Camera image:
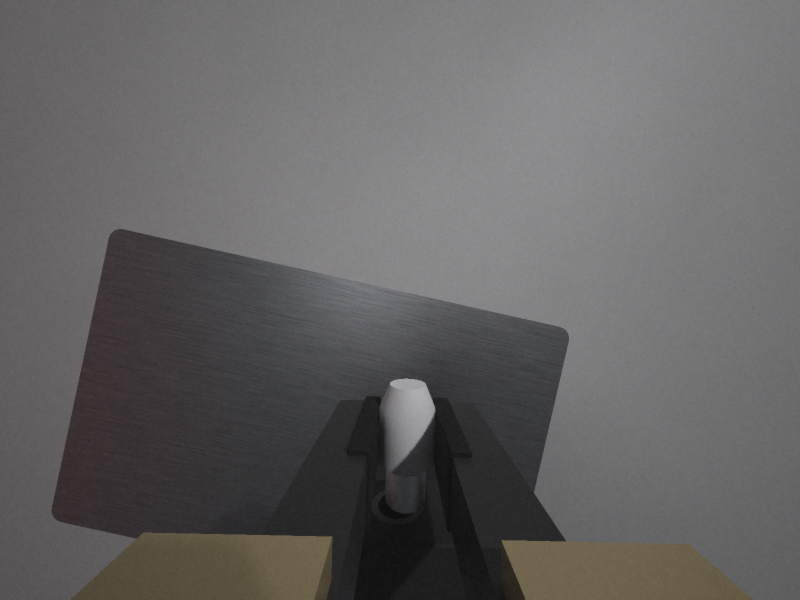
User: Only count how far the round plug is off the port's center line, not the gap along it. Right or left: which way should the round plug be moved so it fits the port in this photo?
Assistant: left
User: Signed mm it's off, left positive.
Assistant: -2 mm
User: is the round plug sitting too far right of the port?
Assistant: yes
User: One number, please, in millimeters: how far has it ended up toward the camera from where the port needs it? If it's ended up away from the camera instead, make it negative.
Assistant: +5 mm
